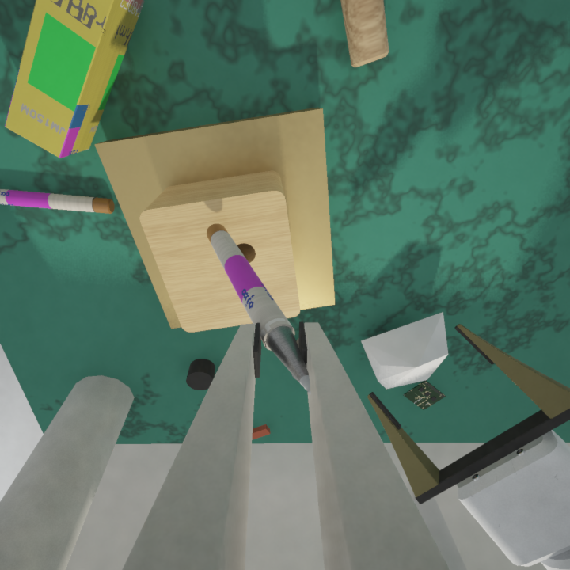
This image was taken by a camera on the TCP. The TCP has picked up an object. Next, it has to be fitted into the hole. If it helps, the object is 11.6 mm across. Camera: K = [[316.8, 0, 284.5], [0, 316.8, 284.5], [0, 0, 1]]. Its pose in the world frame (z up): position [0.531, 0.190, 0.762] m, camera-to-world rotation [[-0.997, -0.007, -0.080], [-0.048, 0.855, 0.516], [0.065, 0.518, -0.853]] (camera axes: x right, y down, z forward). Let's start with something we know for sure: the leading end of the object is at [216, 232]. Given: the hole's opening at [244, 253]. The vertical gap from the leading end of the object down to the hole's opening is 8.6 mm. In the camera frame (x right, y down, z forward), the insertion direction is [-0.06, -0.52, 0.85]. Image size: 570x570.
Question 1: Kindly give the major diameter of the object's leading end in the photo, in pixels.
16

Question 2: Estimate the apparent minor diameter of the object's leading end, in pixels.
15

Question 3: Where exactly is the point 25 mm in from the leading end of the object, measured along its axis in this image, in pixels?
[226, 249]

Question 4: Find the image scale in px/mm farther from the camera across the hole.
1.4

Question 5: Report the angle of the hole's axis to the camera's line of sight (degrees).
26

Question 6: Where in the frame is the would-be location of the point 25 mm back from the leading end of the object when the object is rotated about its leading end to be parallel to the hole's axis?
[210, 250]

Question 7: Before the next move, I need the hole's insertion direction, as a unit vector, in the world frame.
[0.00, 0.00, -1.00]

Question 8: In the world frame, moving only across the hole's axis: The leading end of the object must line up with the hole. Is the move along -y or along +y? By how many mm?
18 mm +y

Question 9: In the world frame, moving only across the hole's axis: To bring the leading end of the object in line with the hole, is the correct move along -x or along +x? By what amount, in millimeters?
16 mm -x

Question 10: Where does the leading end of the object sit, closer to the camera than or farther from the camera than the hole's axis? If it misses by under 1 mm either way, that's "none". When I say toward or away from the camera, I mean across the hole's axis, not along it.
closer

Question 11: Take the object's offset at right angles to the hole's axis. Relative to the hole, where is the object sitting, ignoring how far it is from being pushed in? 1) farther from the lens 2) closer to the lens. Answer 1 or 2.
2

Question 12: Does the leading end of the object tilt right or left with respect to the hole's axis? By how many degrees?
19 deg left

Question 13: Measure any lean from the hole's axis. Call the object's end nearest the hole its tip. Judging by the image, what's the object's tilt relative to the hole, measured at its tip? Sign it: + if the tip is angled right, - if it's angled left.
-19°

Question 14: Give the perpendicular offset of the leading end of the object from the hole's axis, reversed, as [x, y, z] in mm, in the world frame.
[-15.7, 17.8, 0.0]

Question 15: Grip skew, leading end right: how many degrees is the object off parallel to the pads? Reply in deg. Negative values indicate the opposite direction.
-21
